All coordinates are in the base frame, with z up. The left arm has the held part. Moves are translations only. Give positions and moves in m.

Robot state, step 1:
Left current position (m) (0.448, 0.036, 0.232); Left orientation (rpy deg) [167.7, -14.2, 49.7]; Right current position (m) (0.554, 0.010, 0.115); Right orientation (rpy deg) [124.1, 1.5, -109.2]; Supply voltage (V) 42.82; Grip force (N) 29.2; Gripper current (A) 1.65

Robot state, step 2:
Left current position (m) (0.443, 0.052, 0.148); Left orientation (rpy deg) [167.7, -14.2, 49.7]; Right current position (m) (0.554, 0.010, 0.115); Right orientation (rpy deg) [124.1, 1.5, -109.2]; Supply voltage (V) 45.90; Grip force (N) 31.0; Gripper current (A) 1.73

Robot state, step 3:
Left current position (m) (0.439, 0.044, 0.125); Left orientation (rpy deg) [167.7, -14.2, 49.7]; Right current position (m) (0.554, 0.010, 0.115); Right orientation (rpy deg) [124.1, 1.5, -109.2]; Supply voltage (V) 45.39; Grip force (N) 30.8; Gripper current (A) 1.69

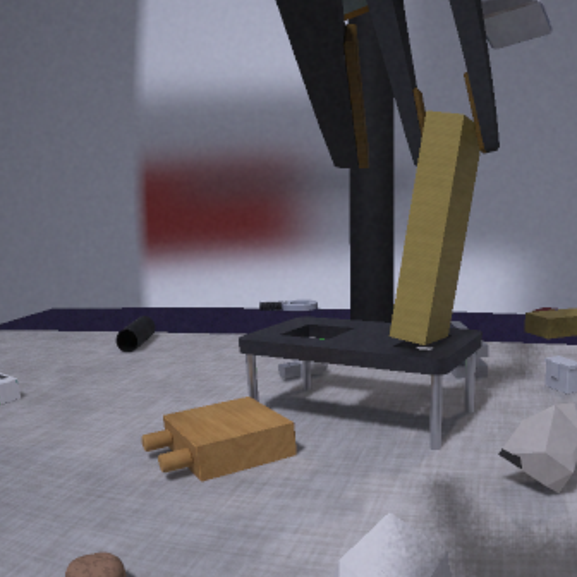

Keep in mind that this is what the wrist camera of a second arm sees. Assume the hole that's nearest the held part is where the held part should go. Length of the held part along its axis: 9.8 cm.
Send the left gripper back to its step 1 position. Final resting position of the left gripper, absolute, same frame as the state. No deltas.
(0.448, 0.036, 0.232)
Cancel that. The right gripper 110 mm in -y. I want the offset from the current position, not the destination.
(0.000, -0.110, 0.000)
